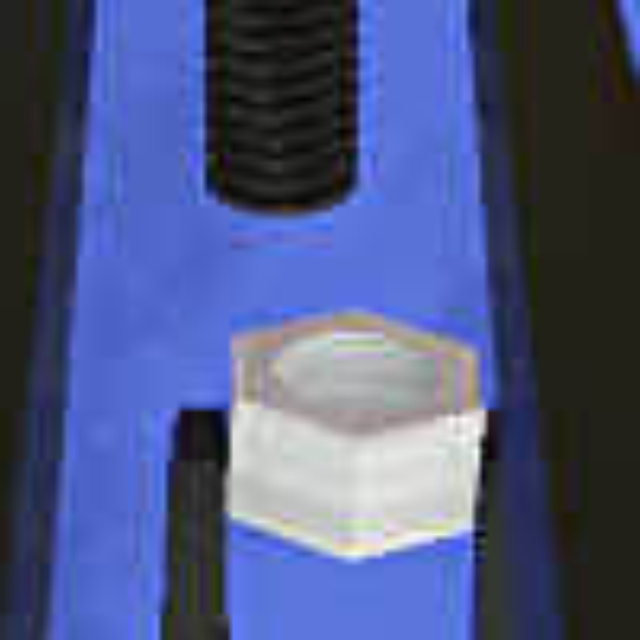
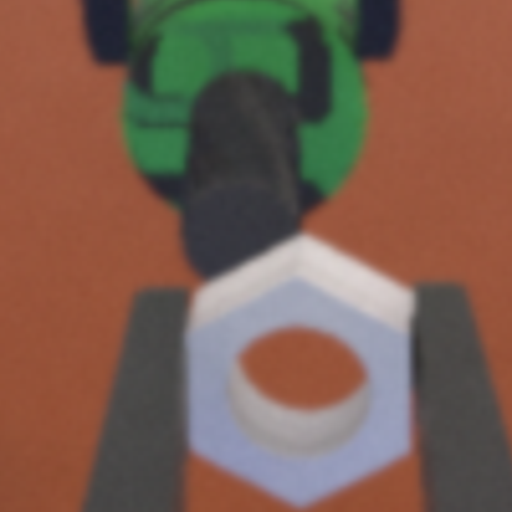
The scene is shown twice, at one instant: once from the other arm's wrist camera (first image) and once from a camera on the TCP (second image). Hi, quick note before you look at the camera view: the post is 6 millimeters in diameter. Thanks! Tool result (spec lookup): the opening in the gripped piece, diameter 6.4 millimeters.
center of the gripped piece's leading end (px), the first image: [357, 371]
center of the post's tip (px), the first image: [281, 185]
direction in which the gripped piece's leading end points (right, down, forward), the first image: [0.07, -0.94, -0.34]
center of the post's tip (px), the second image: [241, 237]
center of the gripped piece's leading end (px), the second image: [305, 347]
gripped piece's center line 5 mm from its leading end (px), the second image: [299, 392]
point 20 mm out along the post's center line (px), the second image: [235, 413]
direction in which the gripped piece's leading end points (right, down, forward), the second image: [0.05, -0.41, 0.91]
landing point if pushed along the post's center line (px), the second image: [304, 272]
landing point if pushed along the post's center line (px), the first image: [359, 164]
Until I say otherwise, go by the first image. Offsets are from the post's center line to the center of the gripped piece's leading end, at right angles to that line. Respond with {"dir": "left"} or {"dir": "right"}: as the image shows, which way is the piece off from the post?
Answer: {"dir": "right"}
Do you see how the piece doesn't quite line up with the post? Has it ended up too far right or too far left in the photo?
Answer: It's ended up too far right.
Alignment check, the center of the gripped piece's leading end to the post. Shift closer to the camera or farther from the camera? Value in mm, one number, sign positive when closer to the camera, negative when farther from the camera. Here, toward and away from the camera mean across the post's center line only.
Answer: 1.9
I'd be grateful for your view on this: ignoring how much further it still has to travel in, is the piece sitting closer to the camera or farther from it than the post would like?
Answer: farther
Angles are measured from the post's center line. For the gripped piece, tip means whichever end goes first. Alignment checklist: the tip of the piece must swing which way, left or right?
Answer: left
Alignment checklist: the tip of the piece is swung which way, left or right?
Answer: right
